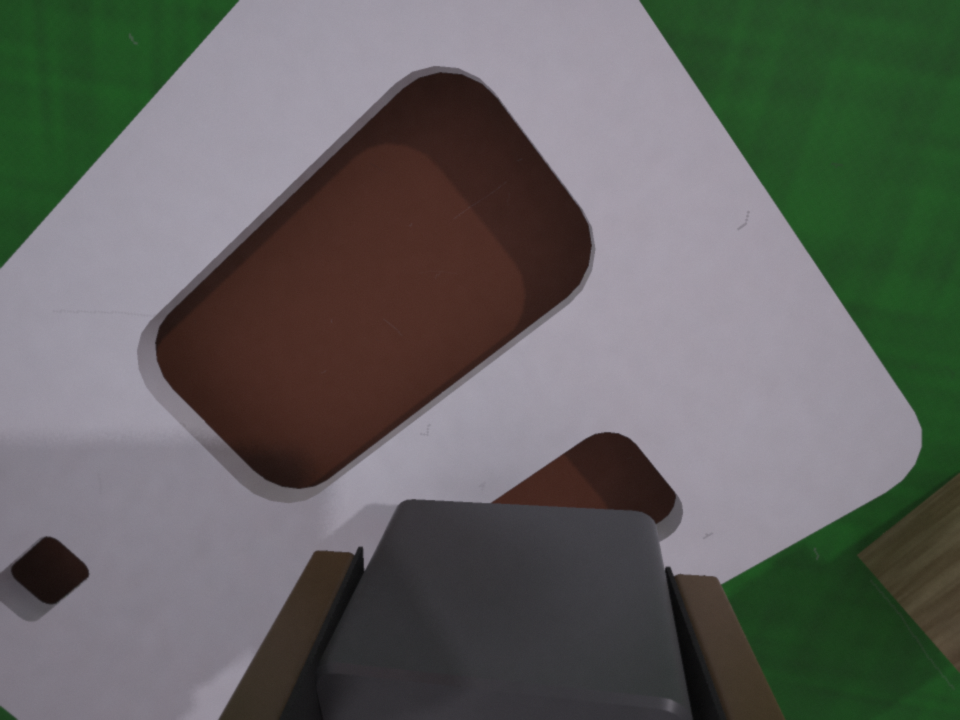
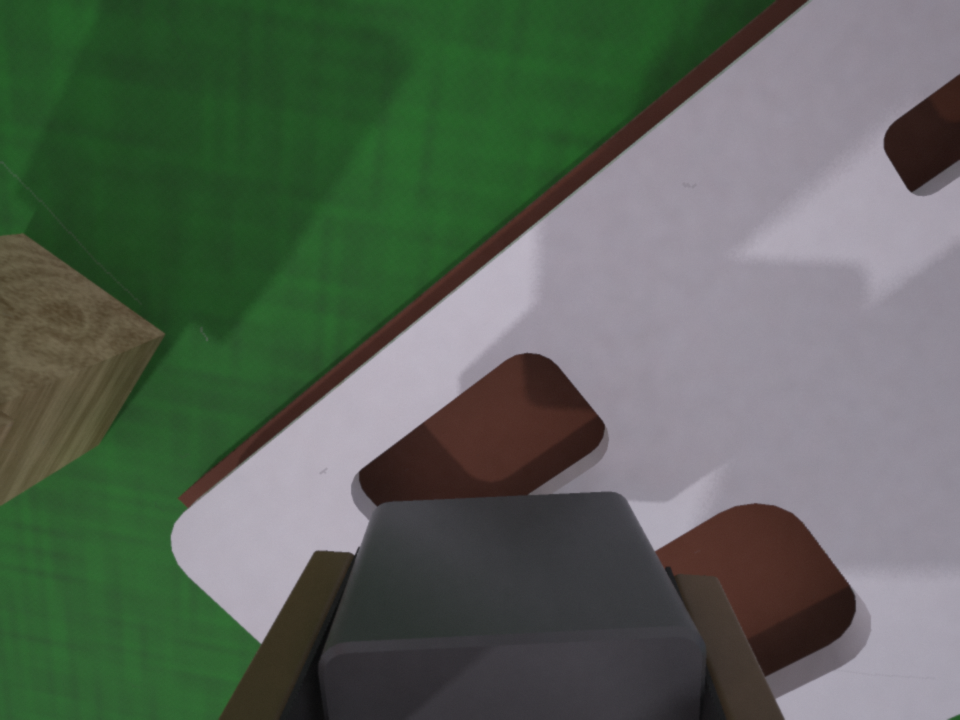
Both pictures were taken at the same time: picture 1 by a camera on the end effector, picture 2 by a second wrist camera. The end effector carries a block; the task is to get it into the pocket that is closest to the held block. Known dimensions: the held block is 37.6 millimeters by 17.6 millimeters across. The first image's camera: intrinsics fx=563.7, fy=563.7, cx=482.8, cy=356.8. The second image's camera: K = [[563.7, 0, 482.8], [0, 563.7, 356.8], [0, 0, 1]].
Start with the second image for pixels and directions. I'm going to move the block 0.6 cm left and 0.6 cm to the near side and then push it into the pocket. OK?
No. Tilt the block's back end 5° left and 5° to the far side, pivoting on its leading end. Roll it 37° counterclockwise, as seen from its back end. Then make that move, and slide it straight in.
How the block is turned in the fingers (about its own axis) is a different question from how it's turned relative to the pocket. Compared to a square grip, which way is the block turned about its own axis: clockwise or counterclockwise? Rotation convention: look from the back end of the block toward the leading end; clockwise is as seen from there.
counterclockwise
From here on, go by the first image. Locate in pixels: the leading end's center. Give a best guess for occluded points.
(522, 551)
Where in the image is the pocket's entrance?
(551, 537)
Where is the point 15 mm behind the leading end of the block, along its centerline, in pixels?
(510, 634)
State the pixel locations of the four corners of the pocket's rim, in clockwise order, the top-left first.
(414, 554), (615, 418), (697, 519), (496, 639)
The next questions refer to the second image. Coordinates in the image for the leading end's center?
(501, 548)
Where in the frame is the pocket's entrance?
(475, 467)
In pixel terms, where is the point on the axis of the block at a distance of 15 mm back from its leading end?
(507, 618)
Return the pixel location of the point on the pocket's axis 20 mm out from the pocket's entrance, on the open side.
(462, 540)
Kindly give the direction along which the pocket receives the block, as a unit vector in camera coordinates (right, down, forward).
[0.07, -0.30, 0.95]
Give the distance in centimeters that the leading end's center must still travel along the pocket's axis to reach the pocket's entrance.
1.3 cm
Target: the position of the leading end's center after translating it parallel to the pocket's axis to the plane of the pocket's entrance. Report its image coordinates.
(504, 501)
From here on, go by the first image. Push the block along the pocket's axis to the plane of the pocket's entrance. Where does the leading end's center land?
(523, 504)
